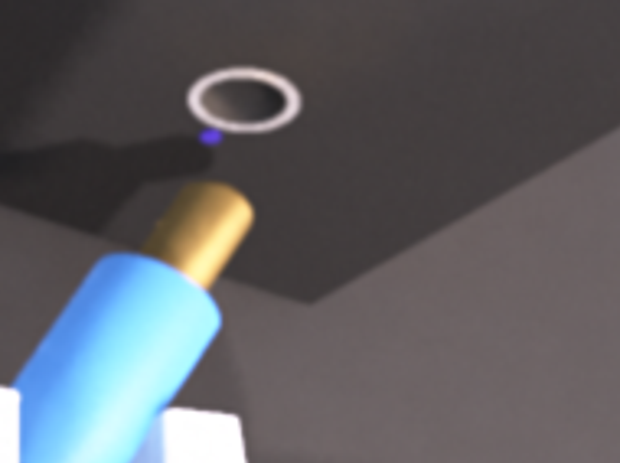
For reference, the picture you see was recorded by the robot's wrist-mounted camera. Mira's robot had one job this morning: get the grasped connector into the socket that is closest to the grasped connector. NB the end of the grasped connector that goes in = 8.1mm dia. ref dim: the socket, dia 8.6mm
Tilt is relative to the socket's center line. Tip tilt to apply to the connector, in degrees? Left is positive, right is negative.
+16.2°
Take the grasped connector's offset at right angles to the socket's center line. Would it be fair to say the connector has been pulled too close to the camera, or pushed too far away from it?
pushed
